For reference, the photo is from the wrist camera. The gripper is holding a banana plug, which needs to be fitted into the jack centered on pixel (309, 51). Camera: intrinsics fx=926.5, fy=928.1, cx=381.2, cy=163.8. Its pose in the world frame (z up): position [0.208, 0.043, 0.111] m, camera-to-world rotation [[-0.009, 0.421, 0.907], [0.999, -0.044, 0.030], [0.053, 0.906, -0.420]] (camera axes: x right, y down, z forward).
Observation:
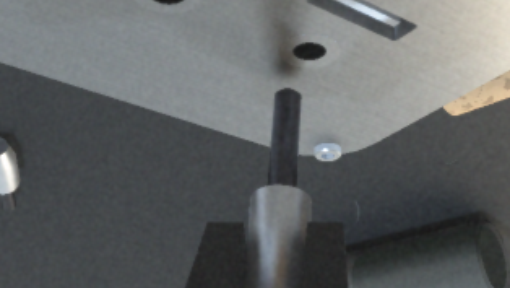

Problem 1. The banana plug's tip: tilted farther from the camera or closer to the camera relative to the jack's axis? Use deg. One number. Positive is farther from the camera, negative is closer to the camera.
7
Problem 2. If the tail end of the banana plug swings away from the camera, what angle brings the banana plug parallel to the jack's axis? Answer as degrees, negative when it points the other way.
7
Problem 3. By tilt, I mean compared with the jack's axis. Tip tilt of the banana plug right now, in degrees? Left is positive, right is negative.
-4°
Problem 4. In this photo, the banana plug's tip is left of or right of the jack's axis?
Left
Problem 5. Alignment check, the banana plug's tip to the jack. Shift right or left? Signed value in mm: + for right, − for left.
3.1
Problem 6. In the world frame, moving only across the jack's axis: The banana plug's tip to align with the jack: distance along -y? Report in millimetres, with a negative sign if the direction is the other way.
-3.7
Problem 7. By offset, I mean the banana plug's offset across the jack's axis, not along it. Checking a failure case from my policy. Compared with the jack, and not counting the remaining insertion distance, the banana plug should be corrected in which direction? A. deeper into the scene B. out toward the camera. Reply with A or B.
B
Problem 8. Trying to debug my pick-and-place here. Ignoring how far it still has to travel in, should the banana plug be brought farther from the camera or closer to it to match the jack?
Closer
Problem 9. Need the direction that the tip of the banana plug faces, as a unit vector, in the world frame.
[0.13, 0.05, -0.99]
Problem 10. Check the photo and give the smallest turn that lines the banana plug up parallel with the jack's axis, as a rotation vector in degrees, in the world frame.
[-3, 8, 0]
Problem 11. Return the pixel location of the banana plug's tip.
(288, 93)
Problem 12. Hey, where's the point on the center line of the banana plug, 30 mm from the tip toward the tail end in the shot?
(275, 281)
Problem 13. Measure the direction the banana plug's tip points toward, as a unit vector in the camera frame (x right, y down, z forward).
[0.00, -0.84, 0.54]
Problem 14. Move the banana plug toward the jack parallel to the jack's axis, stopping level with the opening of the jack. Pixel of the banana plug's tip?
(288, 83)
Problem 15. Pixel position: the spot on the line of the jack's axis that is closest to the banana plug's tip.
(309, 61)
